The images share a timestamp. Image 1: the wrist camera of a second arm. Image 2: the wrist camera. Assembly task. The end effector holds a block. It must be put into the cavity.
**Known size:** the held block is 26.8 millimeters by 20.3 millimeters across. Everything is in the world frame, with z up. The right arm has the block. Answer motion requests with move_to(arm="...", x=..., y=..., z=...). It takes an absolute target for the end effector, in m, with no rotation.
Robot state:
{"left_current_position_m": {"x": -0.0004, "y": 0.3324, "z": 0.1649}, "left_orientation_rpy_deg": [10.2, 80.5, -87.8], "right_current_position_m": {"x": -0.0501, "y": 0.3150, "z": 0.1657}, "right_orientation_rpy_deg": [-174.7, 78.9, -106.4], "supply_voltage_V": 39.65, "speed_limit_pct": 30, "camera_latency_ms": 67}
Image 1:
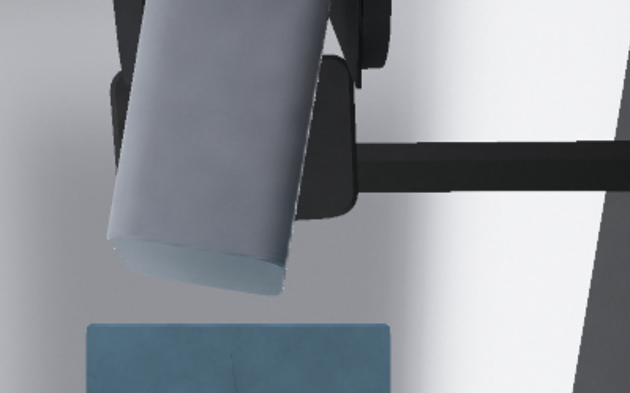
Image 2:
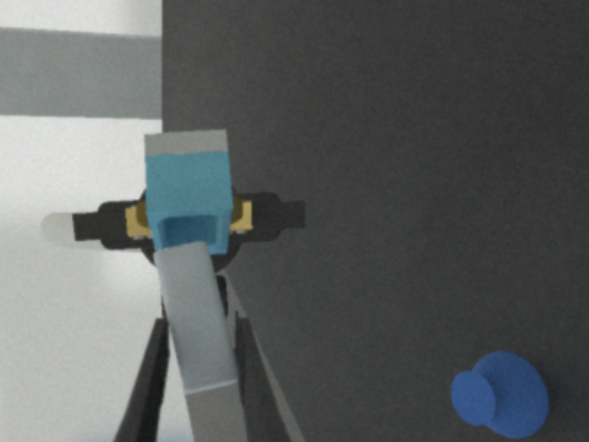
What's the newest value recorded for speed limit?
30%
